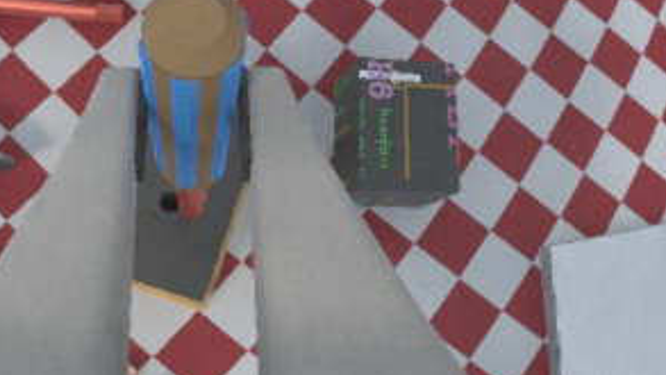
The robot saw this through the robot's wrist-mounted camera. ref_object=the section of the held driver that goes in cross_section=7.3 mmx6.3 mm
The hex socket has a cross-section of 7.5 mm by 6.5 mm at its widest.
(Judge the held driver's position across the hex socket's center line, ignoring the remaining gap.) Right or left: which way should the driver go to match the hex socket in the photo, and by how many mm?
Left, 6.7 mm
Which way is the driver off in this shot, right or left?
It's off to the right.
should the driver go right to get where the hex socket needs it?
no
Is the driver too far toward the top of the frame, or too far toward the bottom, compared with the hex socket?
Too far toward the bottom
